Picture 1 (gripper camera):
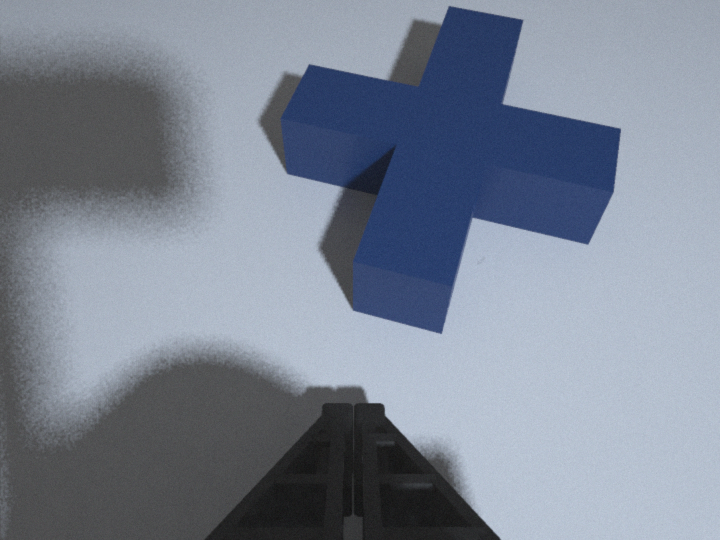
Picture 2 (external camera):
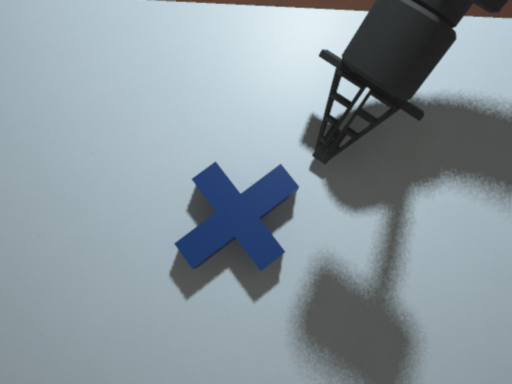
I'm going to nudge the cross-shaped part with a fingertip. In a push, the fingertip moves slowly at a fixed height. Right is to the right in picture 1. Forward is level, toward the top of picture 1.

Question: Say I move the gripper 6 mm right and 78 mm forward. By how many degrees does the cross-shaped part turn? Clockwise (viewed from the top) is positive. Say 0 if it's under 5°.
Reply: 17
